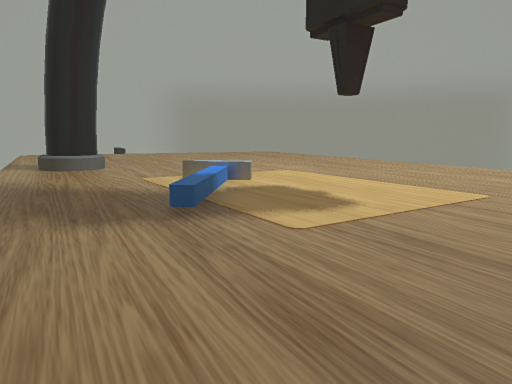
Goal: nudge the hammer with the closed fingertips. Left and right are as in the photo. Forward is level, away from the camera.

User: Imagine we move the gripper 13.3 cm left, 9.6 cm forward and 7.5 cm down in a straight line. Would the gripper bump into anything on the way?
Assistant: Yes.
